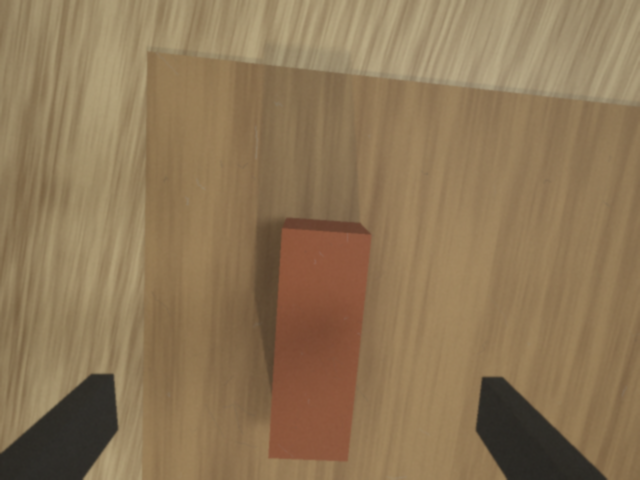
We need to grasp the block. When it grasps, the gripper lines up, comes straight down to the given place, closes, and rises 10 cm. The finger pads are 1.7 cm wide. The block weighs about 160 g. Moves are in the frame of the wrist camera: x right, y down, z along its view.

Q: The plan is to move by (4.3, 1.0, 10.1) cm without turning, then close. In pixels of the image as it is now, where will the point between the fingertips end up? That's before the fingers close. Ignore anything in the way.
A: (391, 340)

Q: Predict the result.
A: A finger hits the block on the way in.
